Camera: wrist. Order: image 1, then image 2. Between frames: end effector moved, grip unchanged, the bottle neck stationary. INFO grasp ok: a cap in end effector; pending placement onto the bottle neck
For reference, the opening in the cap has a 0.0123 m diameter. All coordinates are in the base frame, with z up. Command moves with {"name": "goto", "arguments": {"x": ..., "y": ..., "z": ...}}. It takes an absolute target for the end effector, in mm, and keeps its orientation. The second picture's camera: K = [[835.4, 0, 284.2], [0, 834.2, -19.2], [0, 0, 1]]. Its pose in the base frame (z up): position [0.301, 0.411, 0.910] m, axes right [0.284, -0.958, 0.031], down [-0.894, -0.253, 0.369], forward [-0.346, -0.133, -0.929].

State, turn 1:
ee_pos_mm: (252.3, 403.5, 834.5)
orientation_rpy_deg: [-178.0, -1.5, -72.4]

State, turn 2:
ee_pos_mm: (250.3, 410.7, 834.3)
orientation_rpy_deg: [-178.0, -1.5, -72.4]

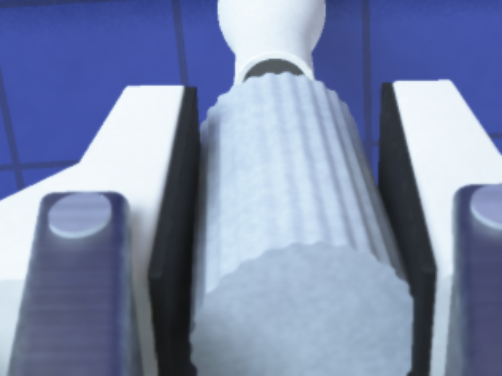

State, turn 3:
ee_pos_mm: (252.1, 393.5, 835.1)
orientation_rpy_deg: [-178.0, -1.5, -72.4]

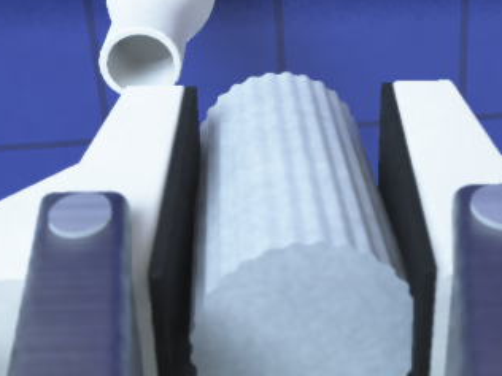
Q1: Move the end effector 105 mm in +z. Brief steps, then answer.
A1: Now at (252.1, 393.5, 835.1)
Move by (0.0, 0.0, 105.0)
x: 252.1 + 0.0 = 252.1
y: 393.5 + 0.0 = 393.5
z: 835.1 + 105.0 = 940.1
Final answer: {"name": "goto", "arguments": {"x": 252.1, "y": 393.5, "z": 940.1}}

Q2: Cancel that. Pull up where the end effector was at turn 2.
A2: (250.3, 410.7, 834.3)
